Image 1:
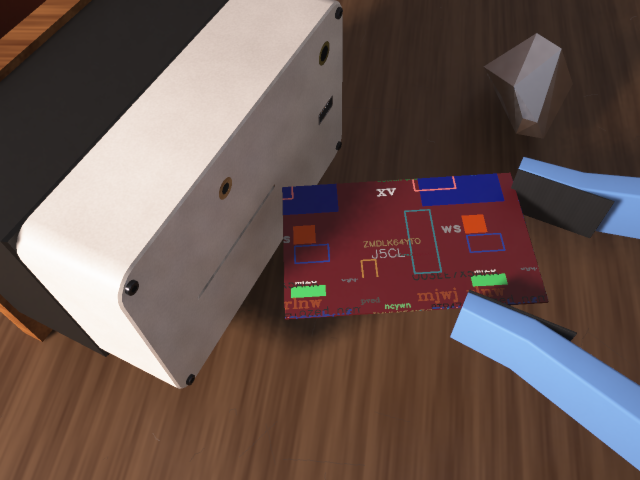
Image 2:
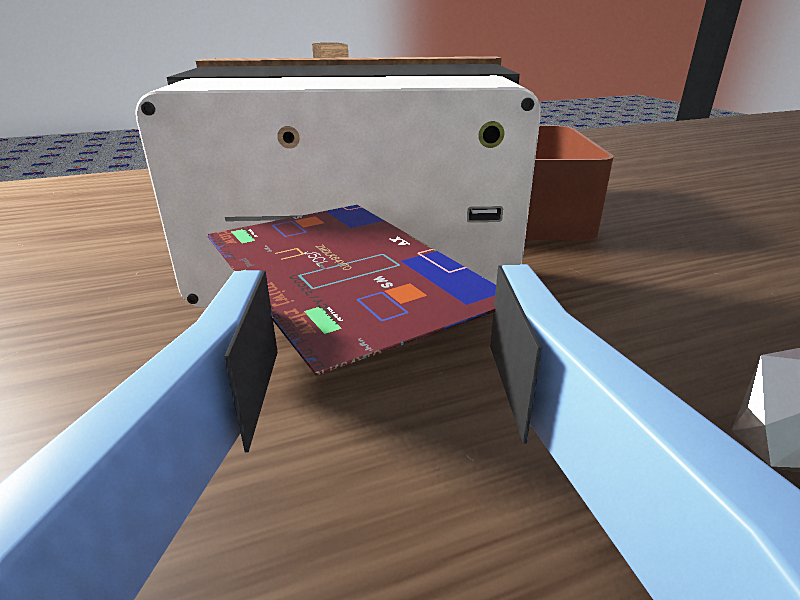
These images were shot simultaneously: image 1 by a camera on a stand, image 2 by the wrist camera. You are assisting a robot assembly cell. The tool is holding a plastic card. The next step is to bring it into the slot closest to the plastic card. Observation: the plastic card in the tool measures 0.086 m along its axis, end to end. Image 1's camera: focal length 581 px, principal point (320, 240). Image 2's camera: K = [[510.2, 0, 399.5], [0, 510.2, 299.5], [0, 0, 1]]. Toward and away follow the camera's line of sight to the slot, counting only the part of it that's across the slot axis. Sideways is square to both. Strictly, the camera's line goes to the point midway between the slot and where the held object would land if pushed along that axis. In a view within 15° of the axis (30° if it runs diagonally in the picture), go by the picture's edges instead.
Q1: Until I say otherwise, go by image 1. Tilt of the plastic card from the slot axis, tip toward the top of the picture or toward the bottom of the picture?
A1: down
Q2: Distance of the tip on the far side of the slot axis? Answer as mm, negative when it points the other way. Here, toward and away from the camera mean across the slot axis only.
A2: -6
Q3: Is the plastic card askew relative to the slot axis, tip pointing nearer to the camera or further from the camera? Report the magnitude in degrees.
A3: 14° nearer
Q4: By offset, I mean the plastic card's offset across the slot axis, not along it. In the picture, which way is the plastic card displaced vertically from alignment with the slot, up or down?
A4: Up
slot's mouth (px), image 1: (238, 238)
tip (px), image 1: (283, 248)
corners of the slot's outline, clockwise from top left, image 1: (273, 184), (274, 187), (199, 298), (198, 295)
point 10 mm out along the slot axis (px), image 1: (262, 248)
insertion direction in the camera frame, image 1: [-0.89, -0.36, 0.26]
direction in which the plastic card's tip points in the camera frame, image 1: [-1.00, 0.06, 0.00]
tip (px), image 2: (287, 219)
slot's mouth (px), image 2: (297, 217)
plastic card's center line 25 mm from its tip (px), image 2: (316, 243)
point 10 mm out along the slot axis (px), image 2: (293, 227)
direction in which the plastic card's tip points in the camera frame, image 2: [-0.53, -0.41, 0.74]
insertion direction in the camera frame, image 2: [-0.04, -0.49, 0.87]
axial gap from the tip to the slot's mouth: 20 mm
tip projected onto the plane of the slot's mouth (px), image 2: (295, 201)
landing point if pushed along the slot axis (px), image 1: (235, 228)
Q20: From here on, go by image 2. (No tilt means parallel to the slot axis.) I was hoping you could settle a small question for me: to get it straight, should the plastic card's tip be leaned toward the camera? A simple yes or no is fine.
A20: Yes
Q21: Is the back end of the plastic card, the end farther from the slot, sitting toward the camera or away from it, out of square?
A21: Toward the camera
